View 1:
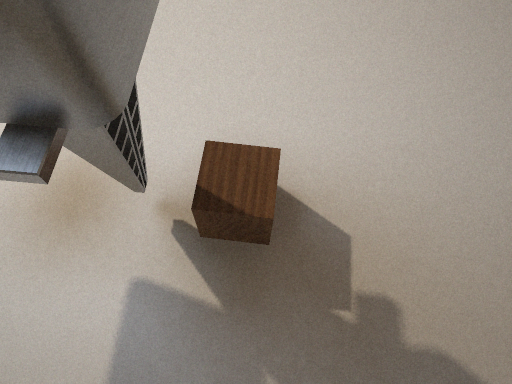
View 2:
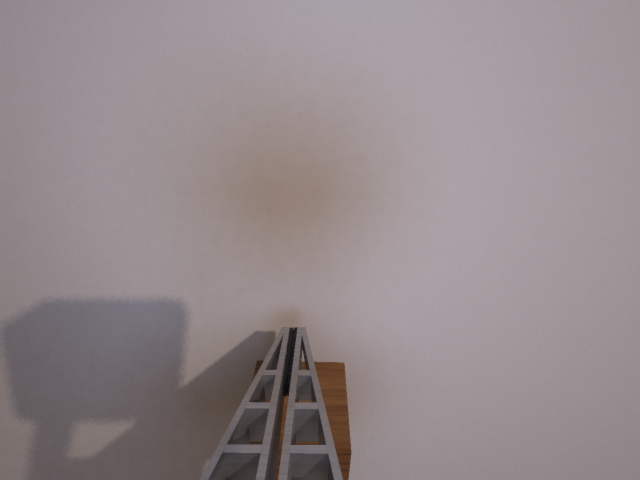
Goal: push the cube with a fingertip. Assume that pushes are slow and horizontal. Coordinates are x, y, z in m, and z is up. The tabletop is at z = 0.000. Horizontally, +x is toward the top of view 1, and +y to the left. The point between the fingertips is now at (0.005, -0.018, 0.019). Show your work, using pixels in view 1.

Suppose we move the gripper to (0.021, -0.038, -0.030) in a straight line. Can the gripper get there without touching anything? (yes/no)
Path of the gripper's tip: (141, 185) to (191, 197)
Height above the table: 0.019 m to -0.030 m
After 0.022 m, a finger hits the table at (168, 190).
Answer: no
